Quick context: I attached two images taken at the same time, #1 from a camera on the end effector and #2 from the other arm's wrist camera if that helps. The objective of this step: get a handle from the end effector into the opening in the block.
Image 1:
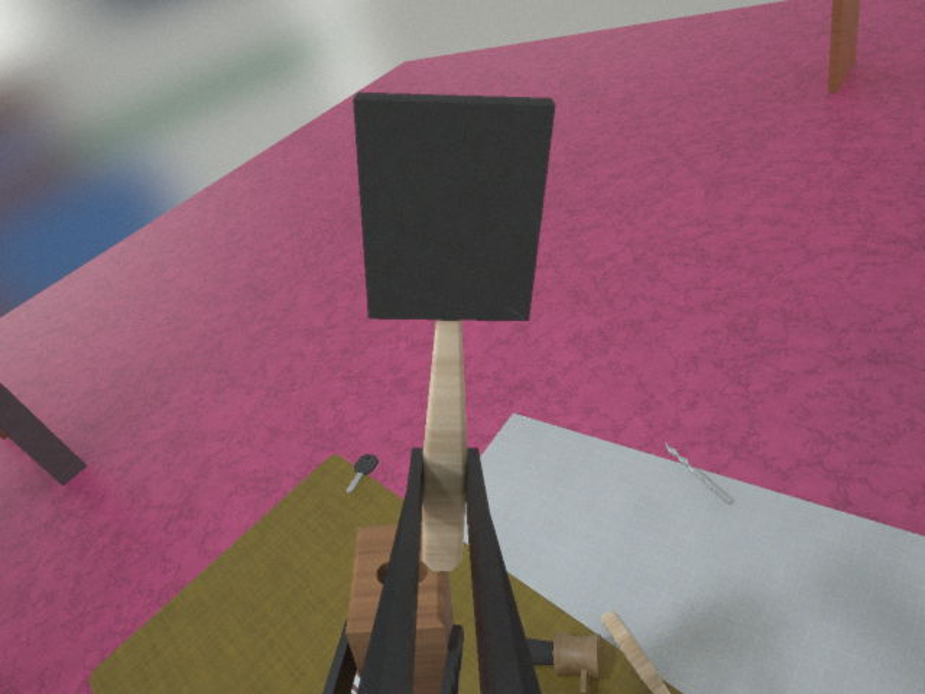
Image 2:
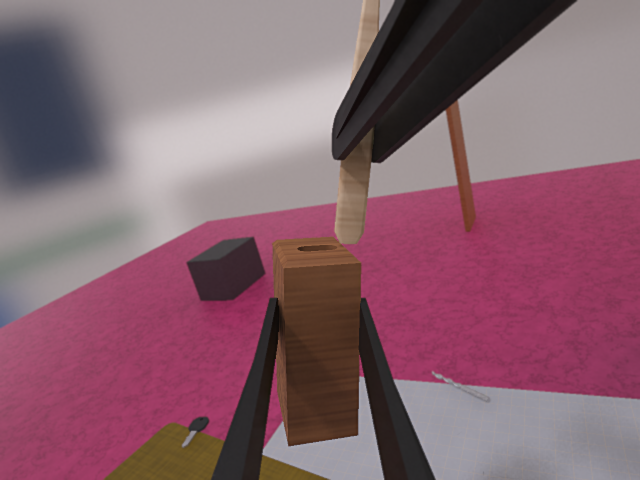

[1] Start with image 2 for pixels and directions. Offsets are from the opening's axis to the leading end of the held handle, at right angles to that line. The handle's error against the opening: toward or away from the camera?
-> Away
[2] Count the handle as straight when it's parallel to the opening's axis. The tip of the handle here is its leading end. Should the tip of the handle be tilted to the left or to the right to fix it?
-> The tip should be tilted to the right.
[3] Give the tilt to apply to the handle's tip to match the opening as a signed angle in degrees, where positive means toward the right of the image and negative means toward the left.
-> +5°
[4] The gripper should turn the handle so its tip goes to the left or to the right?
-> So the tip goes to the right.
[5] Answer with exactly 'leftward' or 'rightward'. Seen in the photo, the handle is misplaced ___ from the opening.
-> rightward
